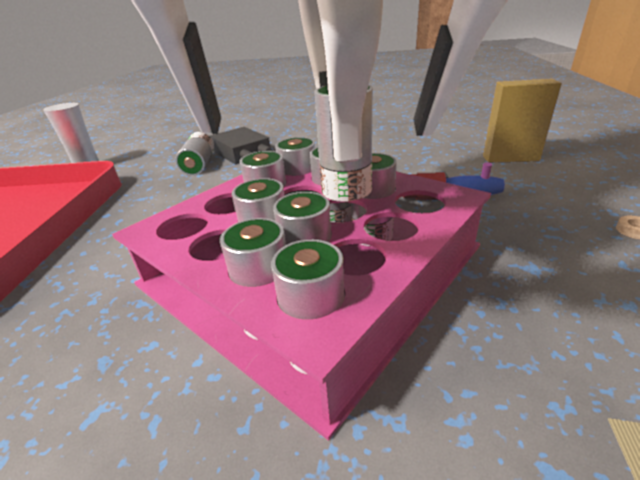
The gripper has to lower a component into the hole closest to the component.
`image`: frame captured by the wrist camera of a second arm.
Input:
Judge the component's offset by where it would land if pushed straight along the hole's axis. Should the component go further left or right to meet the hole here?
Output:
left
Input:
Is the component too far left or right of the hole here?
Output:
right
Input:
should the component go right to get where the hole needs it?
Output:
no
